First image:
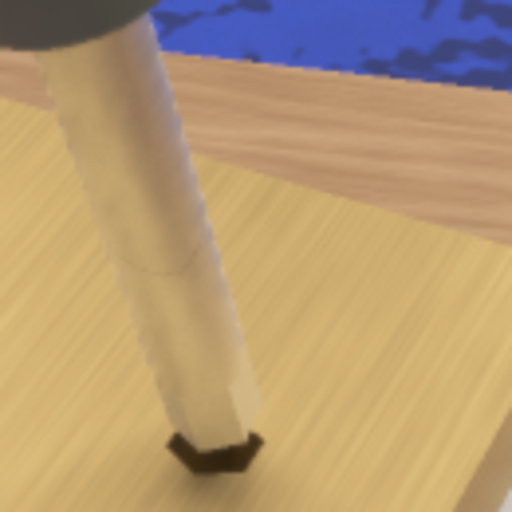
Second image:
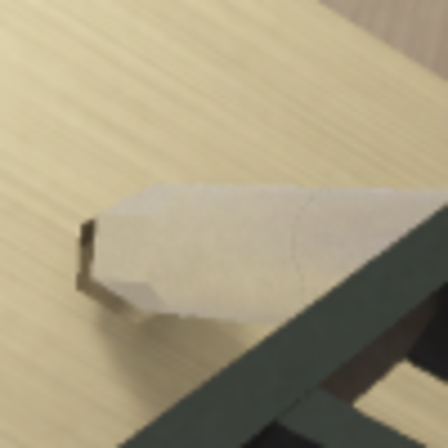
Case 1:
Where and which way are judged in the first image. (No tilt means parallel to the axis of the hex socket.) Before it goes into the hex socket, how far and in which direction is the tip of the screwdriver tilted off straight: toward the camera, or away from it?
18° away from the camera
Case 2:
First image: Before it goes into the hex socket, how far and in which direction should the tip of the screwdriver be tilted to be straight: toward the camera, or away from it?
18° toward the camera
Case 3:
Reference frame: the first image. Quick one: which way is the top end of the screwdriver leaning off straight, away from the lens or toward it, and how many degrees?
Toward the lens, 18°
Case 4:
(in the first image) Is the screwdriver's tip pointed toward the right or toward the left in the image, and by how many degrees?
Toward the right, 11°
